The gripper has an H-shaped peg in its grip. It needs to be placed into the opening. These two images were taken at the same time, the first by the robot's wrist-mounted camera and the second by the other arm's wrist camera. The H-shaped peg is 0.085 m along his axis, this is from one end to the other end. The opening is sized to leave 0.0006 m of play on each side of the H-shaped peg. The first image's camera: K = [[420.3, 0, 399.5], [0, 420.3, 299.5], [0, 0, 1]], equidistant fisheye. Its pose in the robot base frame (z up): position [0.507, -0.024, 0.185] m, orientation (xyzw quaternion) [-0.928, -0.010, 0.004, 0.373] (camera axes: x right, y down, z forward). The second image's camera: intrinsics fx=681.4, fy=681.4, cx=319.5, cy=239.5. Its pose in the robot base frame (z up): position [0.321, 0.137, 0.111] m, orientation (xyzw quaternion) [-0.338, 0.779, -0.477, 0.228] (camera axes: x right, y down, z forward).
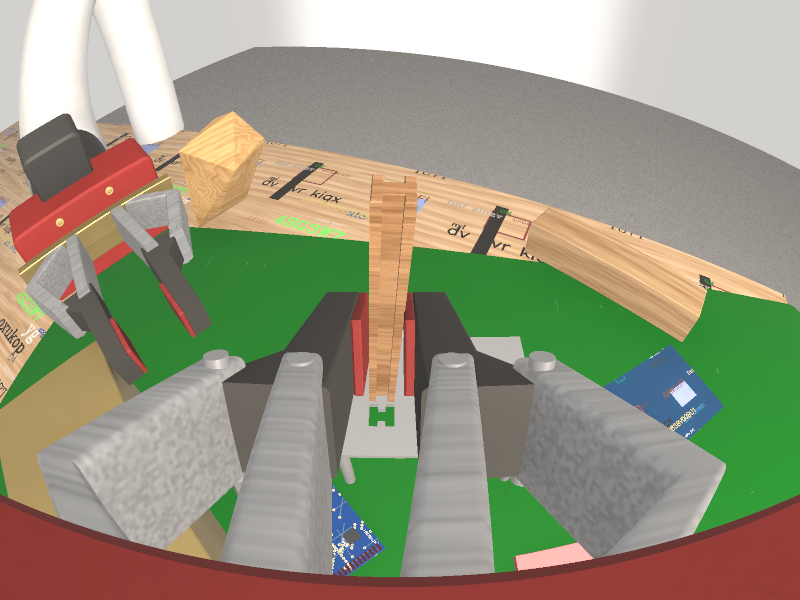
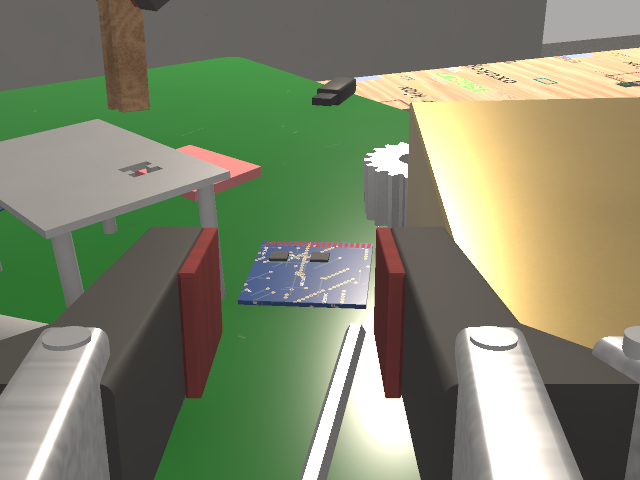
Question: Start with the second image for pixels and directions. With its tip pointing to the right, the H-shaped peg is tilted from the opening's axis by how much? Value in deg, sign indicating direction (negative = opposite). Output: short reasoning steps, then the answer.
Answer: Tip at (129, 109)
20 mm back along its center line: (122, 35)
If it were straight, that would be at (117, 36)
The difference has a component of 5.3 px to the right
At about 3.8 px/mm, that's 5.3 / 3.8 = 1.4 mm
Its back end leans asin(1.4 / 20) = 4° that way, so its tip points to the left
Answer: -4

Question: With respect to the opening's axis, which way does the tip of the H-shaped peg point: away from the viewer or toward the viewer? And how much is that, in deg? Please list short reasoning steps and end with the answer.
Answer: Tip at (129, 109)
20 mm back along its center line: (122, 35)
If it were straight, that would be at (117, 36)
The difference has a component of 1.2 px away from the viewer
At about 0.59 px/mm, that's 1.2 / 0.59 = 2.0 mm
Its back end leans asin(2.0 / 20) = 6° that way, so its tip points toward the viewer
Answer: toward, 6°
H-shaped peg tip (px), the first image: (381, 390)
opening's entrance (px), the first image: (381, 415)
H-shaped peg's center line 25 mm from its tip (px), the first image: (384, 354)
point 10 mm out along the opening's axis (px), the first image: (380, 402)
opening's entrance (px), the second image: (140, 169)
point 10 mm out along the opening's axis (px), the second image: (135, 136)
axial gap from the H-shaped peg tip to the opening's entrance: 17.8 mm
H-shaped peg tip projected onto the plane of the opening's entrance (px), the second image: (138, 168)
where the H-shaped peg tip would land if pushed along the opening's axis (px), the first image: (383, 414)
